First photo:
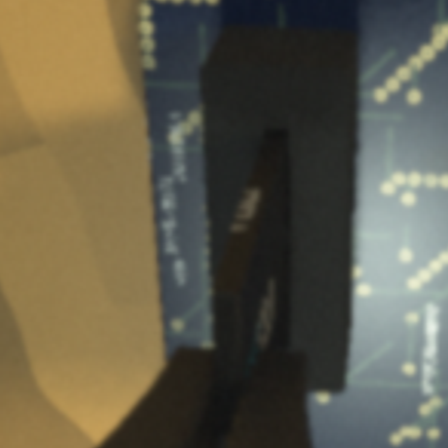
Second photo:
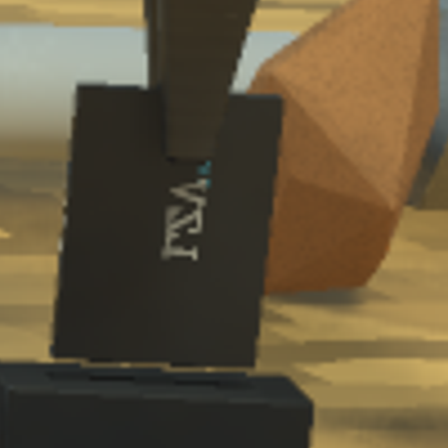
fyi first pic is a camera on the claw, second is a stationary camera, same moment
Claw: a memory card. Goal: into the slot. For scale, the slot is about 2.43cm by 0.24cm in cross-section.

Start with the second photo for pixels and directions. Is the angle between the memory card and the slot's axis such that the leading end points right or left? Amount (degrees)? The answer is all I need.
0°
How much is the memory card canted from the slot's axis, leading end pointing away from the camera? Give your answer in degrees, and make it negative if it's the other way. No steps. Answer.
0
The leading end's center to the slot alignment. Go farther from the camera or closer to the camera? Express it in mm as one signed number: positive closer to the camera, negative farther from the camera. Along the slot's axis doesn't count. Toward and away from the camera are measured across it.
0
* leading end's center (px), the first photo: (275, 252)
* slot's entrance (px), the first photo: (277, 243)
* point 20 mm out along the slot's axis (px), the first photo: (253, 341)
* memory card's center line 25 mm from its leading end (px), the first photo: (242, 384)
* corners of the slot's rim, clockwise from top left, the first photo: (263, 128), (289, 129), (290, 347), (268, 346)
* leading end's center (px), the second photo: (152, 363)
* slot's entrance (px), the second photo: (150, 380)
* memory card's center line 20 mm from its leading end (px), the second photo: (170, 193)
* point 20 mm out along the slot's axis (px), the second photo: (168, 211)
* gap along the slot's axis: 2 mm
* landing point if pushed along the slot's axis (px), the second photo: (150, 380)
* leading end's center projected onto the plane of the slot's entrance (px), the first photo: (277, 243)
